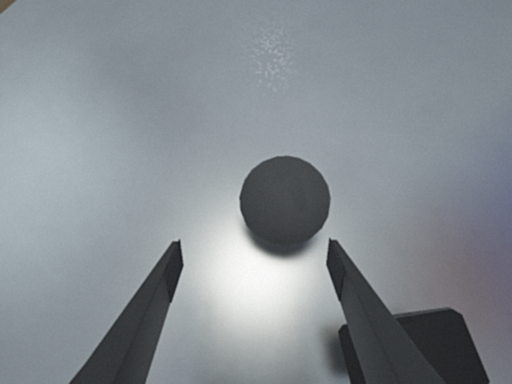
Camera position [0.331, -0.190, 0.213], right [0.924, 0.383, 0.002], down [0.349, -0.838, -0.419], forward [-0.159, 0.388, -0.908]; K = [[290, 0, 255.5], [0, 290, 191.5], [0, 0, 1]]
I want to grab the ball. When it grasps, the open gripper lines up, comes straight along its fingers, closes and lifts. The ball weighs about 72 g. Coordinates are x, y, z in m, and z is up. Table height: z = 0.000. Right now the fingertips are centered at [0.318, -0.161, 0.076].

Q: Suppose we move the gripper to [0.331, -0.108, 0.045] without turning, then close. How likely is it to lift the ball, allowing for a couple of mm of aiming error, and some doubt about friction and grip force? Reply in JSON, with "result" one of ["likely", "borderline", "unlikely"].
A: {"result": "unlikely"}
